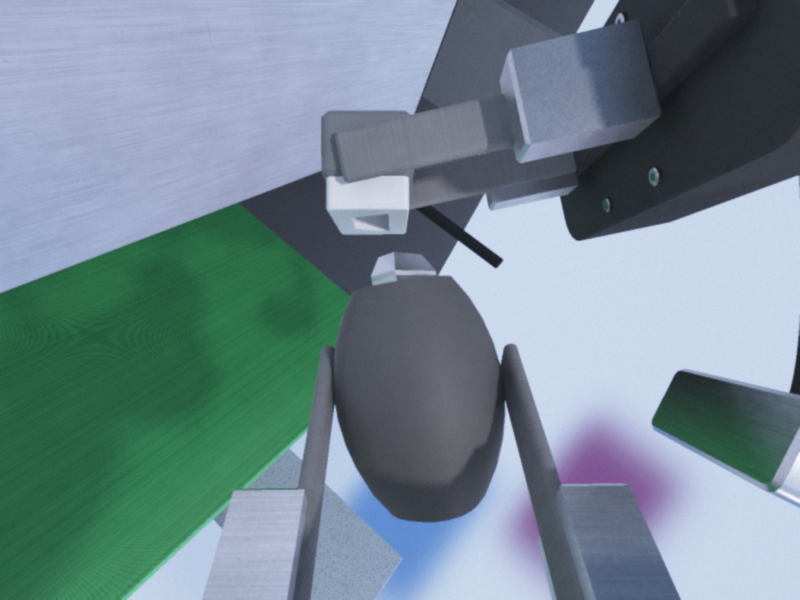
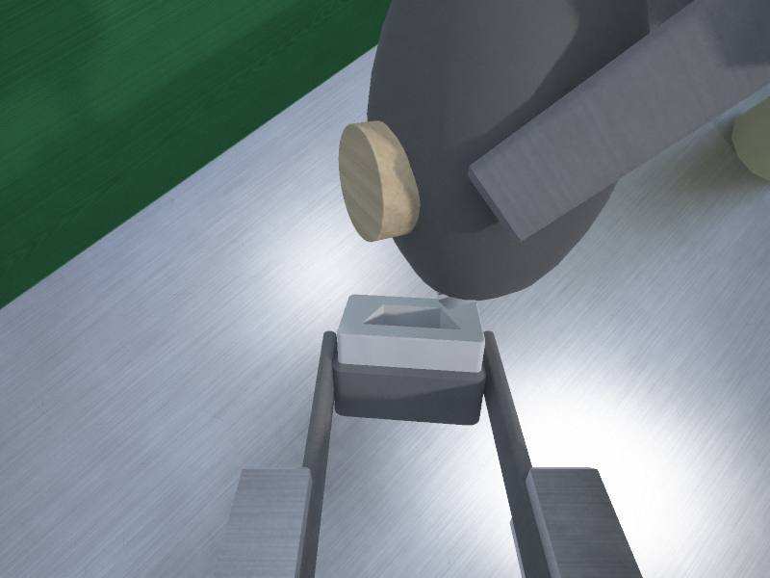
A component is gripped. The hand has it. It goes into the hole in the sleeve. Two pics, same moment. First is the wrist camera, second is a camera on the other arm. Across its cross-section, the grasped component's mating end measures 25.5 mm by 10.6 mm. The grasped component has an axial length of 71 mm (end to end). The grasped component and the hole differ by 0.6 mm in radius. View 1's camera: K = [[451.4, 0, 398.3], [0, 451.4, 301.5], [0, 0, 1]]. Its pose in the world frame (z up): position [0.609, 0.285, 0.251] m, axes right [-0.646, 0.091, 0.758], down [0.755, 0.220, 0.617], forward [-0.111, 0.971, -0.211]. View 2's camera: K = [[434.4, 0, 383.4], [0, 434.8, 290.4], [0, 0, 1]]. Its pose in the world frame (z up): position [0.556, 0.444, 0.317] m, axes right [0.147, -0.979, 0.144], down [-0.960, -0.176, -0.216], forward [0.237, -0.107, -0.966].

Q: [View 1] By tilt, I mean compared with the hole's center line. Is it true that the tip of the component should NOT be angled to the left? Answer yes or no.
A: yes

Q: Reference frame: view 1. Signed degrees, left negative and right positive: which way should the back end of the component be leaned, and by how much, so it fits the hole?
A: -9°

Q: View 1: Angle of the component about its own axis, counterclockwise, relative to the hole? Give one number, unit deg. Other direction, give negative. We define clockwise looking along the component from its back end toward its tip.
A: 30

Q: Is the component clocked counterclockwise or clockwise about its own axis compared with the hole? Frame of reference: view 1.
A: Counterclockwise

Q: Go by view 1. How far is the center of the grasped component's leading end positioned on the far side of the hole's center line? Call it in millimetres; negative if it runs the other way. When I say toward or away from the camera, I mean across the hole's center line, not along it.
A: -14

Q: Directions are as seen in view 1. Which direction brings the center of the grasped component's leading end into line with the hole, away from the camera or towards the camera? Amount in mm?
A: Away, 14 mm
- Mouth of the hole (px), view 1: (371, 223)
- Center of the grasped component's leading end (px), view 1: (398, 255)
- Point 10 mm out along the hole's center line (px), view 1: (371, 254)
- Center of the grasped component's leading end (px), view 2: (469, 292)
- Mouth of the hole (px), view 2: (411, 315)
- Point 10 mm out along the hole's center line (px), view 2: (413, 284)
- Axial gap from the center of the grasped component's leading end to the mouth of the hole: 13 mm
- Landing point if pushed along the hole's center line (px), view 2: (464, 335)
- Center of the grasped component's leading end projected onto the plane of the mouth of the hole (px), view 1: (397, 213)

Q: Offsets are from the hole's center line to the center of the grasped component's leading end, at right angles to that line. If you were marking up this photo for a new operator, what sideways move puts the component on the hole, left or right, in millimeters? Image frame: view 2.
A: Left, 15 mm

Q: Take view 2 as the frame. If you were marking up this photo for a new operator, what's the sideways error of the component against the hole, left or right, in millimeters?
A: Right, 15 mm
